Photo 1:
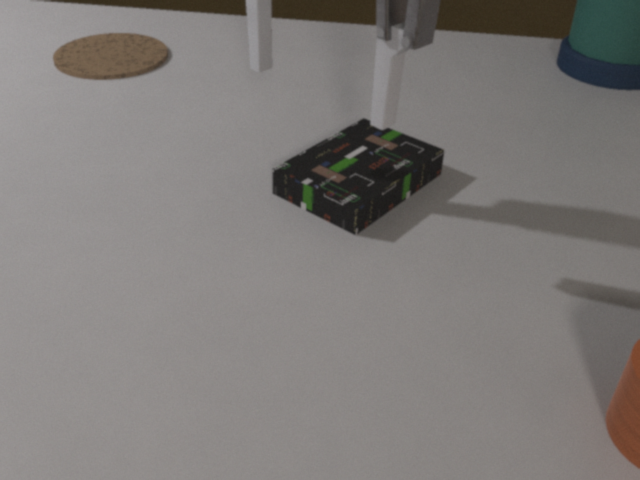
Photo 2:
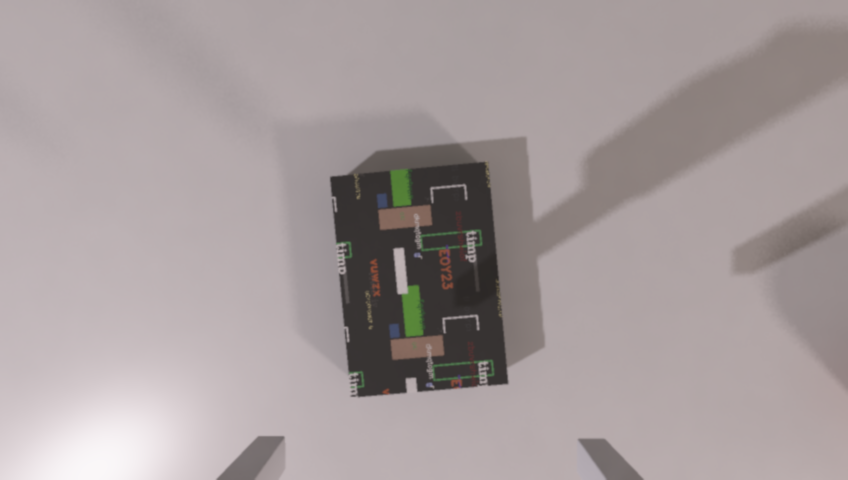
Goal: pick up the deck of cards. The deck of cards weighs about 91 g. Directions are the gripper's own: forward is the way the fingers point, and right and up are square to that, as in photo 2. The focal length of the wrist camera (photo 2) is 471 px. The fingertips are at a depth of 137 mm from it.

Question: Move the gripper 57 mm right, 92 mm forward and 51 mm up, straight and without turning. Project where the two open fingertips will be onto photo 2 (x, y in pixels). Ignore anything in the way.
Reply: (461, 261) and (637, 262)

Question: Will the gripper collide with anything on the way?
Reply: Yes.

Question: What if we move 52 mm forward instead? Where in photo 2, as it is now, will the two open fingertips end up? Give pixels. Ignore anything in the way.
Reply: (325, 392) and (536, 393)

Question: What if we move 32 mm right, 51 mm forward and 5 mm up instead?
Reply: (405, 381) and (619, 383)

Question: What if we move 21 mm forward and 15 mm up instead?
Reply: (304, 380) and (557, 382)
